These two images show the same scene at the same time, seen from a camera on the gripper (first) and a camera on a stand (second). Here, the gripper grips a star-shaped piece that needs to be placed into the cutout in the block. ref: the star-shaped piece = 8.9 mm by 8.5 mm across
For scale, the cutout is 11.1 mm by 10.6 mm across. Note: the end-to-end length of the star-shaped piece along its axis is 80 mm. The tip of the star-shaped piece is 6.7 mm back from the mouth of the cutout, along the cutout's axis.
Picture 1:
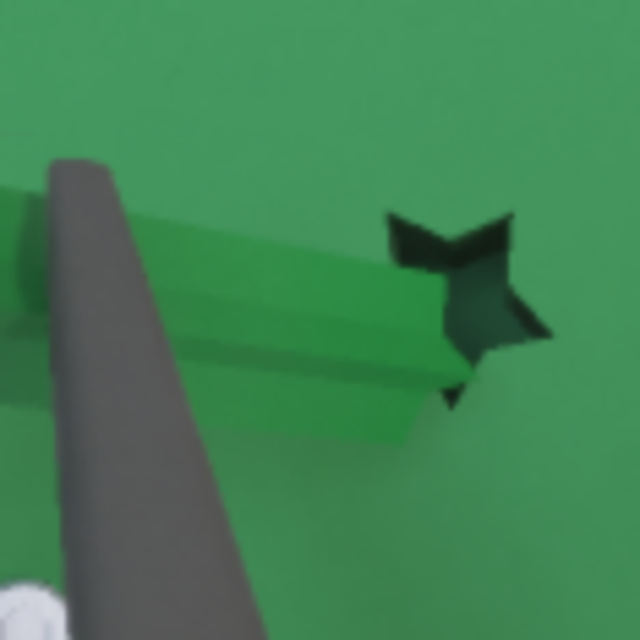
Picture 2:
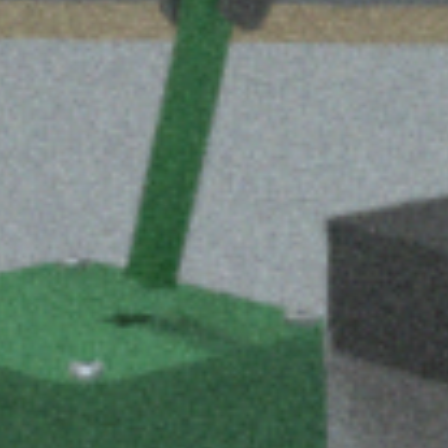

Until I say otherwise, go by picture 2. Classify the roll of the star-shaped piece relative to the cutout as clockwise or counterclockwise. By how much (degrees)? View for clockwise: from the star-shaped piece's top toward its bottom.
Counterclockwise, 2°
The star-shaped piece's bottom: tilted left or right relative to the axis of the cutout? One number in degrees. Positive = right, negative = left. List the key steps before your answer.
Bottom at (151, 279)
30 mm back along its center line: (186, 122)
If it were straight, that would be at (144, 101)
The difference has a component of 39.9 px right
At about 6.18 px/mm, that's 39.9 / 6.18 = 6.5 mm
Its top leans asin(6.5 / 30) = 13° that way, so its bottom points left
Final answer: -13
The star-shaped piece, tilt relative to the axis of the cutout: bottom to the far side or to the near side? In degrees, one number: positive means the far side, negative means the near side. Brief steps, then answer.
If it were straight, the star-shaped piece would be seen about 76° from end-on
It's seen about 60° from end-on
Its top leans 76 - 60 = 16° to the near side, so its bottom points to the far side
Final answer: 16
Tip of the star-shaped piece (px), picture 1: (400, 352)
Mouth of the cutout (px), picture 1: (450, 300)
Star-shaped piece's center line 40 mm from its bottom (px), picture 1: (47, 298)
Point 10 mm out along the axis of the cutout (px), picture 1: (447, 289)
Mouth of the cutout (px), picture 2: (128, 320)
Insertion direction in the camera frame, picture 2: [0.01, 0.95, 0.30]
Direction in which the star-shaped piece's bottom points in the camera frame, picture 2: [-0.24, 0.81, 0.53]
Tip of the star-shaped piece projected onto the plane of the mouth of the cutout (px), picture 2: (152, 319)
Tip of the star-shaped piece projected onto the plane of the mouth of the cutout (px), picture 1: (404, 357)
